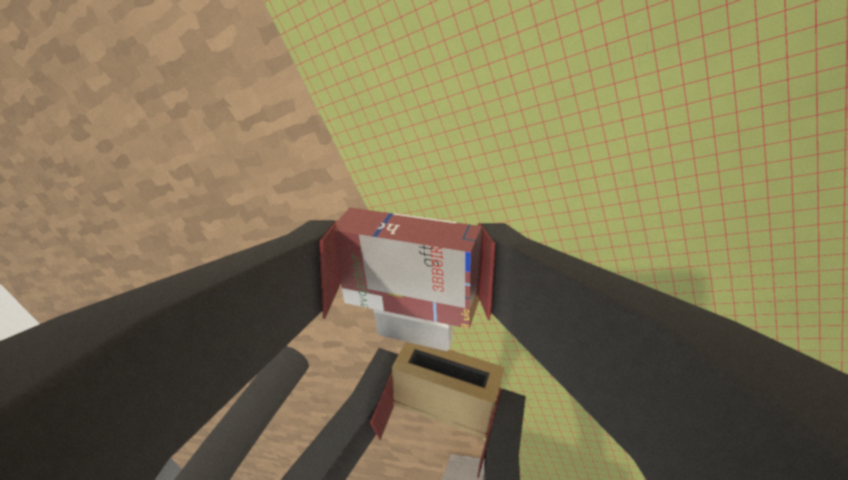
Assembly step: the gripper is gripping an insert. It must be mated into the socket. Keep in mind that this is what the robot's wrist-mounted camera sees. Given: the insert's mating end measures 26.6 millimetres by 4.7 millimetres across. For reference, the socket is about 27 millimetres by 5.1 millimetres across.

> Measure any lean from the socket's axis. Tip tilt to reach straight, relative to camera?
1.6° away from the camera.

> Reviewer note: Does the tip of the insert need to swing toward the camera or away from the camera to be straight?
The tip needs to swing 1.6° away from the camera.

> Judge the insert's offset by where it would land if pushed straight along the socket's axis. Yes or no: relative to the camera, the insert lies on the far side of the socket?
Yes

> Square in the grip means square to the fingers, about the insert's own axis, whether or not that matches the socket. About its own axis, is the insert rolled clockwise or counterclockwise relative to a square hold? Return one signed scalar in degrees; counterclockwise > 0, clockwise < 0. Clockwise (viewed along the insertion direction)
-20.0

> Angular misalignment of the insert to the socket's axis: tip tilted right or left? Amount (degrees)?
5.0° right

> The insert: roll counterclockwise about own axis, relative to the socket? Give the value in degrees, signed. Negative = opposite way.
1.6

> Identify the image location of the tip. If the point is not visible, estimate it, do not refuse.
[414, 338]

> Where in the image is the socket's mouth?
[448, 367]

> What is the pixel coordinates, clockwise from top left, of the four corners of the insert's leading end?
[384, 326], [450, 341], [447, 351], [379, 335]

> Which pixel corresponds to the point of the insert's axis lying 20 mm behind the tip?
[411, 296]

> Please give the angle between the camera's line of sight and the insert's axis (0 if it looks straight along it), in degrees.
42.5

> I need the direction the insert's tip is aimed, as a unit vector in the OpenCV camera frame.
[0.05, 0.81, 0.58]

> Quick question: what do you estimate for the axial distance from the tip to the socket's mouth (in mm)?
10.3

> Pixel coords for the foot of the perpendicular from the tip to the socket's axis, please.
[450, 349]

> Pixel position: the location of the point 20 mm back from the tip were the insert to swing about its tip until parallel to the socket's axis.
[416, 298]

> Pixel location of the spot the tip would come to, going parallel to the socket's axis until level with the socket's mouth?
[414, 357]

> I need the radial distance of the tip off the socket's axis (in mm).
13.3
